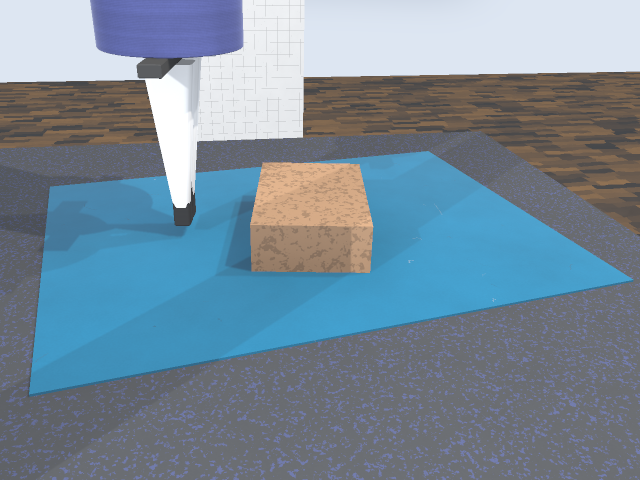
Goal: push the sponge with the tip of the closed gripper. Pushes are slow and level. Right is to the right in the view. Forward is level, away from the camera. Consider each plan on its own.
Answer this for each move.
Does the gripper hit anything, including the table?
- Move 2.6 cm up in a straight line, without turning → No.
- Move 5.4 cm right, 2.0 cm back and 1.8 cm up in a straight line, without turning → Yes.
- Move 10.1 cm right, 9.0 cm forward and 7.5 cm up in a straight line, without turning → No.
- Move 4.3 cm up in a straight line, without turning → No.
